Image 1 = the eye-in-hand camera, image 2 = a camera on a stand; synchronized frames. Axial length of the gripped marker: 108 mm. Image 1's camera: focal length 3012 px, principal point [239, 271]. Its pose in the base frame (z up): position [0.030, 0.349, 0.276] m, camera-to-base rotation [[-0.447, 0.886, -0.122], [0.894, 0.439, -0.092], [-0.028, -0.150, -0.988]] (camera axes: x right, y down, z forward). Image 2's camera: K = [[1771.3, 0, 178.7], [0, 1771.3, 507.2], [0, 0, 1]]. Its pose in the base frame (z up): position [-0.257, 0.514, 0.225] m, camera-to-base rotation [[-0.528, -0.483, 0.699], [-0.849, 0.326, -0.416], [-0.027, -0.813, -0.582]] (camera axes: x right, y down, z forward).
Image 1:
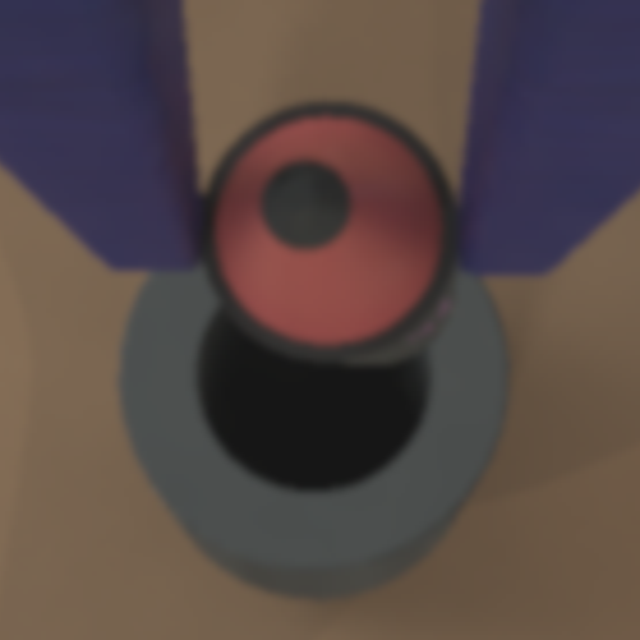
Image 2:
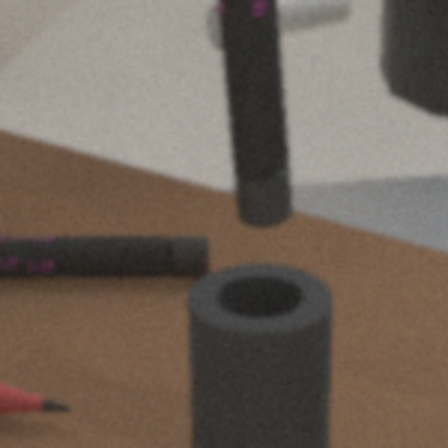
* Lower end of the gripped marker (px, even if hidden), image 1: [377, 284]
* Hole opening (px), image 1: [313, 374]
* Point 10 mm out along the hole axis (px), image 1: [313, 358]
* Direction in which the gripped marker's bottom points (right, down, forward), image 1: [0.07, 0.03, 1.00]
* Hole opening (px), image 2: [260, 296]
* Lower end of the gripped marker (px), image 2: [266, 219]
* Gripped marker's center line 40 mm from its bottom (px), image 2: [248, 12]
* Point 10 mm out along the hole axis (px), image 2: [260, 252]
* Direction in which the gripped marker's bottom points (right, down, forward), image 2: [0.11, 0.86, 0.50]
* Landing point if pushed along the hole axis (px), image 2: [265, 310]
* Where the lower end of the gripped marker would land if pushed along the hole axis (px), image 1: [372, 323]
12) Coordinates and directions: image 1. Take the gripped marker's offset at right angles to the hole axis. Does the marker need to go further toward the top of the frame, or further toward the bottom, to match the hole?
Further toward the bottom
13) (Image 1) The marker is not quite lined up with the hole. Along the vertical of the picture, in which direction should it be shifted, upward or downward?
Downward
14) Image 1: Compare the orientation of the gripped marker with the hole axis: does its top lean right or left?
Left
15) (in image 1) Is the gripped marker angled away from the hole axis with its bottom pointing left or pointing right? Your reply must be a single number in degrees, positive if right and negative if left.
2
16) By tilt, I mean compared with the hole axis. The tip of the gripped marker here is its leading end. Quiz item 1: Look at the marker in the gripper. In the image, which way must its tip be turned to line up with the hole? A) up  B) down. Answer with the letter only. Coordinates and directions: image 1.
B
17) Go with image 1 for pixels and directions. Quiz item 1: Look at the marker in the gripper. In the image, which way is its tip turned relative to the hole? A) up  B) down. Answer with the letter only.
A
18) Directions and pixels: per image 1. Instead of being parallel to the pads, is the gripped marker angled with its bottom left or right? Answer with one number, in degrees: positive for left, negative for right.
-2
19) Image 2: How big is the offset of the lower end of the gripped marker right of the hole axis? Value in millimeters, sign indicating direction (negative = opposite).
1.2
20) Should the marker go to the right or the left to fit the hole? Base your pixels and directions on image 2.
It should go to the left.
